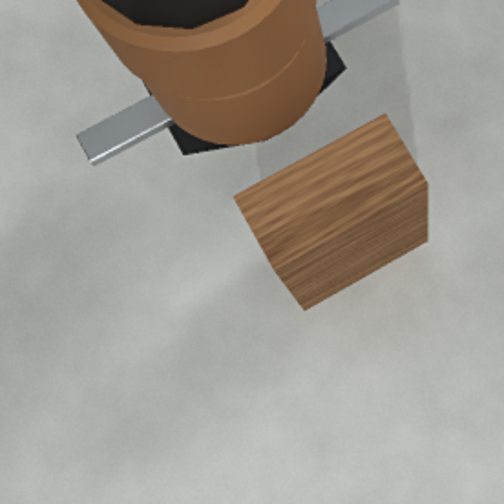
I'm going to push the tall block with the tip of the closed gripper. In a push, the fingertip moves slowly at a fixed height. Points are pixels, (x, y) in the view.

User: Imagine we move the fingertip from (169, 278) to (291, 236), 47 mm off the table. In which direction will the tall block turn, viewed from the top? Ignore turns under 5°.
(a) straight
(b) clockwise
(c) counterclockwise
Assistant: a

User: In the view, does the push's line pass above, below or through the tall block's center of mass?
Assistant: Through it

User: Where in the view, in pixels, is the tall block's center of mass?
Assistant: (341, 221)

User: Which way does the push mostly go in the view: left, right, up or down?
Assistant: right
